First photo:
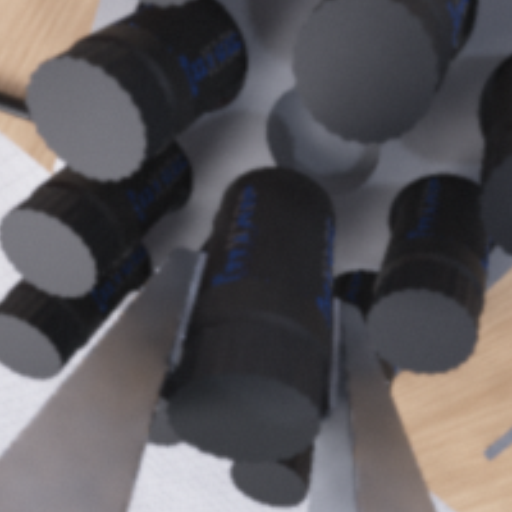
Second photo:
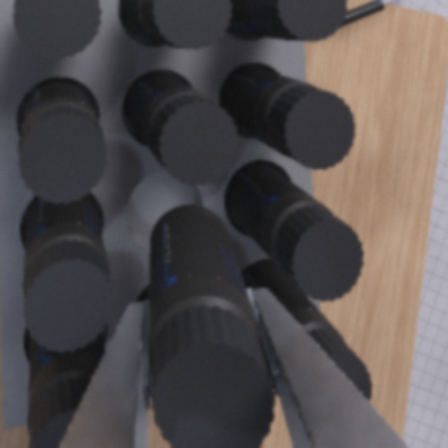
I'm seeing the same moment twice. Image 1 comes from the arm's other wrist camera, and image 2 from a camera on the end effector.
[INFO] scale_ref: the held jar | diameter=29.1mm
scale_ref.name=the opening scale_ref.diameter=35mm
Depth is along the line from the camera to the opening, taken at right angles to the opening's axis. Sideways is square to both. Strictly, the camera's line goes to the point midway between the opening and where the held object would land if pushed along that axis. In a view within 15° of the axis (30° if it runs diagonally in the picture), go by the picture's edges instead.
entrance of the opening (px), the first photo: (322, 142)
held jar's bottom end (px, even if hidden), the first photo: (278, 212)
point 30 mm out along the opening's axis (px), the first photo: (292, 190)
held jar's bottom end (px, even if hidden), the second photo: (189, 241)
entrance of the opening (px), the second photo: (165, 211)
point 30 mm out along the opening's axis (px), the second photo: (186, 246)
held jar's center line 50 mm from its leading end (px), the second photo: (205, 352)
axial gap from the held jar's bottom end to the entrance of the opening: 35.2 mm
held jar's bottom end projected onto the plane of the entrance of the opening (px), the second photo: (164, 201)
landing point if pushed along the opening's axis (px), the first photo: (315, 154)
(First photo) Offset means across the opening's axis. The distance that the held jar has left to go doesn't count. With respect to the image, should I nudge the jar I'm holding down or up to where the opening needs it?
up
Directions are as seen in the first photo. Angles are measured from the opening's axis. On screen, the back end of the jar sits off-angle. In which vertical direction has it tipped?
Down
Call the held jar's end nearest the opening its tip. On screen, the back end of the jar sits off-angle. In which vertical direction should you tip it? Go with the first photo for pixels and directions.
Up
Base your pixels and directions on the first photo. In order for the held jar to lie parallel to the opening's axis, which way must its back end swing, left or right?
left
